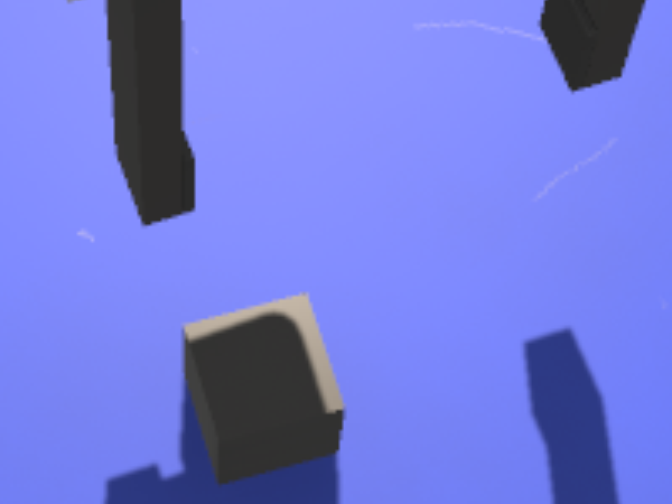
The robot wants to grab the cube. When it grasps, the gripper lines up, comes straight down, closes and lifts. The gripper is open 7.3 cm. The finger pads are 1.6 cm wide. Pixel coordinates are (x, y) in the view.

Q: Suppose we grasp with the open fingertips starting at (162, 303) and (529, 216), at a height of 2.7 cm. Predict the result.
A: The fingers miss it, and close on air.
